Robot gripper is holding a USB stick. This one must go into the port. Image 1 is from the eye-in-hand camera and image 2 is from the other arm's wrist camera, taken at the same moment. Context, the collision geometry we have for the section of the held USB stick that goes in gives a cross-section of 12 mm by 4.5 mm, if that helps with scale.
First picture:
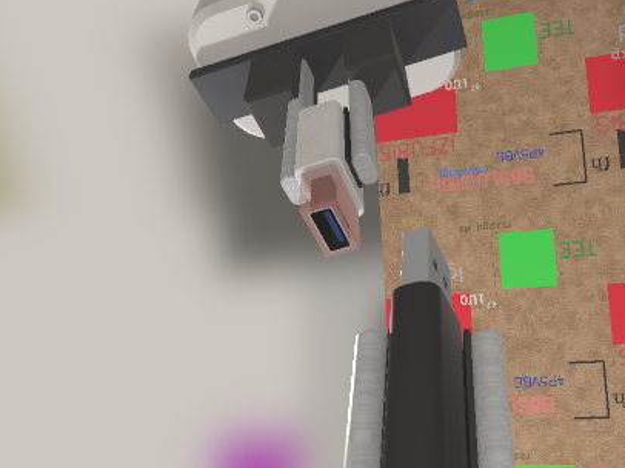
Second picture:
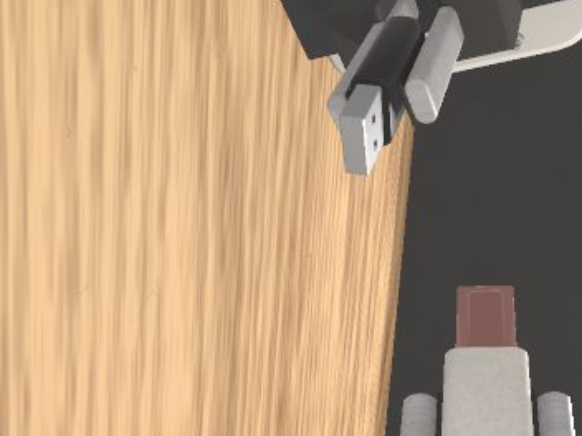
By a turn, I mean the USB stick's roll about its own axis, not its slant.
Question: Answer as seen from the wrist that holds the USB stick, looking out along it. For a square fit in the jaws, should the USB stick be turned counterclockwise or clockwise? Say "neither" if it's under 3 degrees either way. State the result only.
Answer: clockwise

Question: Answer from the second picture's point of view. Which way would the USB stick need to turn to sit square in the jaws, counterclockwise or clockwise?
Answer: counterclockwise

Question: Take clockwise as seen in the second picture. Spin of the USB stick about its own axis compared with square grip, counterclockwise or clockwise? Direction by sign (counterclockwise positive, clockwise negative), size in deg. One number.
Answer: -19.4

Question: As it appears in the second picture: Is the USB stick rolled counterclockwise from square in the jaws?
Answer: no
